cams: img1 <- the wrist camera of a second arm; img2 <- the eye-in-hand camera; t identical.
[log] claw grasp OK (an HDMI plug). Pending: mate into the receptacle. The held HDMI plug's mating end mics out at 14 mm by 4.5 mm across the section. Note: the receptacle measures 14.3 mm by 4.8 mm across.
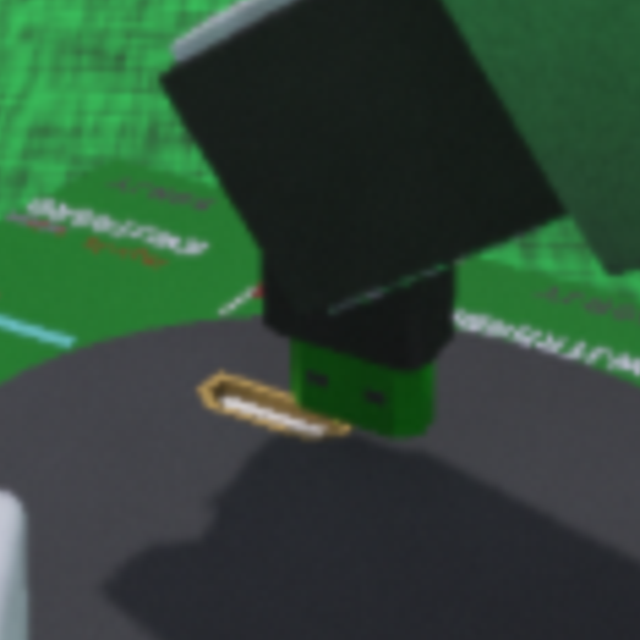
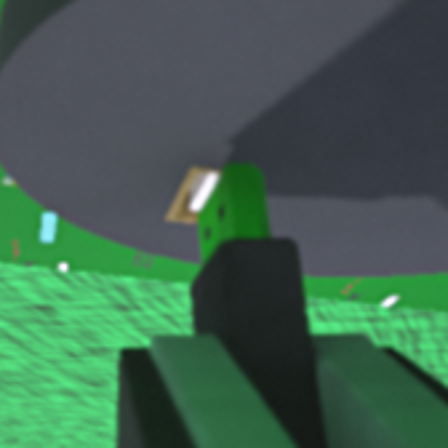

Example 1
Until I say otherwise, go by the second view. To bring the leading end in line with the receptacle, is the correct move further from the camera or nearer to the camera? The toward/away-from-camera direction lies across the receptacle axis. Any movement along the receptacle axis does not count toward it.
Further
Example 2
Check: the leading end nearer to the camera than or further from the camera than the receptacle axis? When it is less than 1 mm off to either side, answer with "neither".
Nearer
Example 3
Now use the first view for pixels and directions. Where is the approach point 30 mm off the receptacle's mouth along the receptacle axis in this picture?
(287, 117)
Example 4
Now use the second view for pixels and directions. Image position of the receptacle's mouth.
(205, 198)
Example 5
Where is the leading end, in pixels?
(230, 187)
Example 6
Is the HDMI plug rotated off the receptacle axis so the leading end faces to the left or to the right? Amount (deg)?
7° left
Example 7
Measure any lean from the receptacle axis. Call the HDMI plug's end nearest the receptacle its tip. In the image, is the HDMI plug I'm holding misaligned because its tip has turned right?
No
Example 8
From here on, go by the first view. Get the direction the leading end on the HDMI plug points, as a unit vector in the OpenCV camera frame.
[0.04, 0.87, 0.49]
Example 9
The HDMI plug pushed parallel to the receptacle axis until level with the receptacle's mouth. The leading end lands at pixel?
(355, 439)
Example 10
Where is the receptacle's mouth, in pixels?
(273, 408)
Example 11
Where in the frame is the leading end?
(357, 414)
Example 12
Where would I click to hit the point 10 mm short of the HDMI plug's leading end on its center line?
(357, 323)
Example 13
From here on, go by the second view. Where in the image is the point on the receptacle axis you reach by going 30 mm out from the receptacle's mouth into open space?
(198, 441)
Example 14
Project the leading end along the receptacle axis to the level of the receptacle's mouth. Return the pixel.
(230, 166)
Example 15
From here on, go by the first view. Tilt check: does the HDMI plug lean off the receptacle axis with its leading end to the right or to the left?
Right
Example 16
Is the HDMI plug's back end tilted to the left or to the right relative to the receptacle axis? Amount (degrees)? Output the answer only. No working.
3° left
